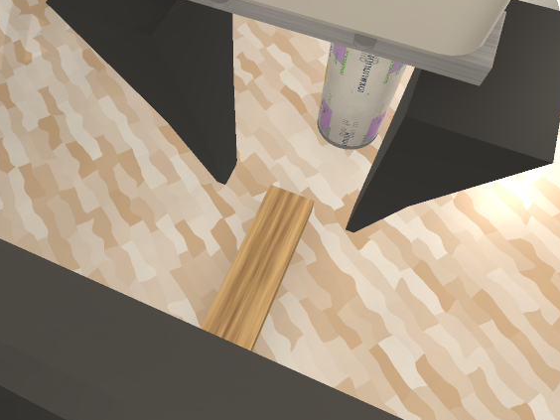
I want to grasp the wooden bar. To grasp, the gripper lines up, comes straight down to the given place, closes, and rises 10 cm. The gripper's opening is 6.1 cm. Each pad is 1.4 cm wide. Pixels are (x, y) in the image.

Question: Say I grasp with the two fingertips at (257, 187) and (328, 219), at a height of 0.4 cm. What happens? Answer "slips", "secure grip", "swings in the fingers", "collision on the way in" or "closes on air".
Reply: secure grip
